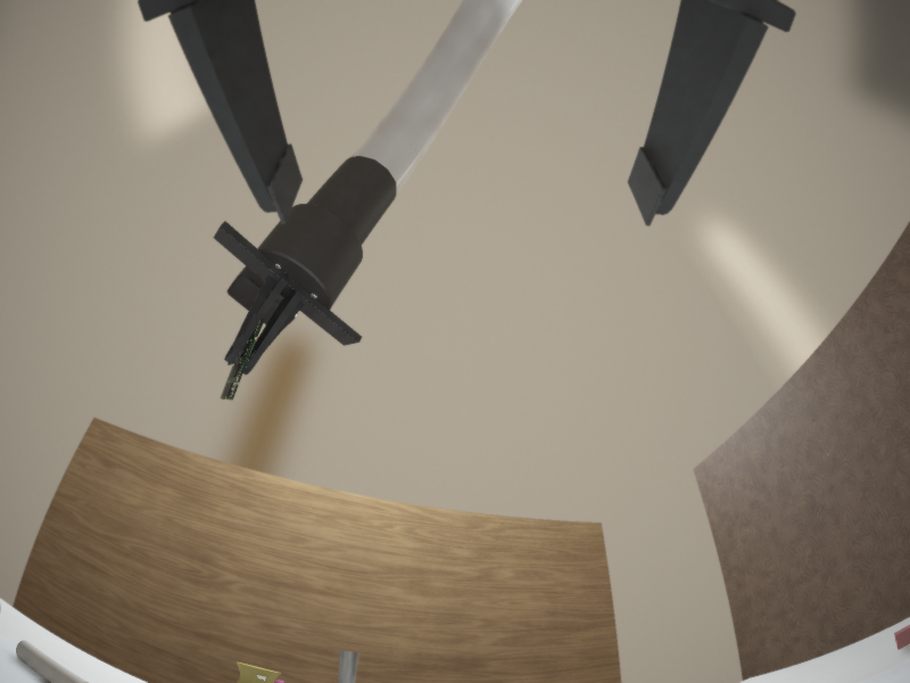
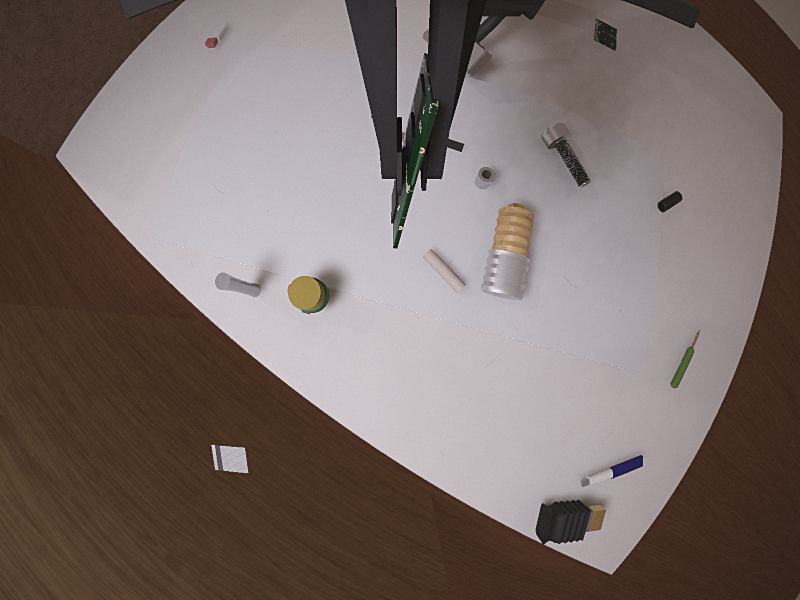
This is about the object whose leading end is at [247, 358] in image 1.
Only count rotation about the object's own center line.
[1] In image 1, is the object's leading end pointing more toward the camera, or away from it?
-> toward
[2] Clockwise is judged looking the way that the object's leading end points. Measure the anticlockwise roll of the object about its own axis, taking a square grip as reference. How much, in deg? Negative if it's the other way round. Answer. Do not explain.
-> -10
